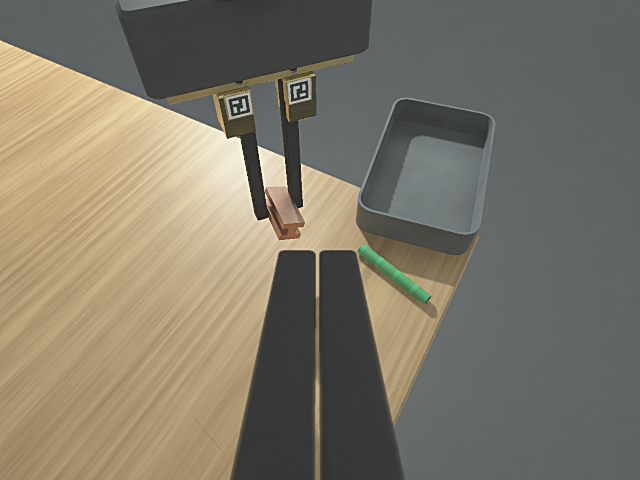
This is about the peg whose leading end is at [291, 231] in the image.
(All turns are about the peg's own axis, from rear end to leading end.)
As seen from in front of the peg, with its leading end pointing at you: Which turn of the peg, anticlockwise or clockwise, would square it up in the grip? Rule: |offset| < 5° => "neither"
Anticlockwise
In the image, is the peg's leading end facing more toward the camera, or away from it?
Toward
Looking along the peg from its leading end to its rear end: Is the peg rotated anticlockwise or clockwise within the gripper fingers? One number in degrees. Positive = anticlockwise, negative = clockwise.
-19
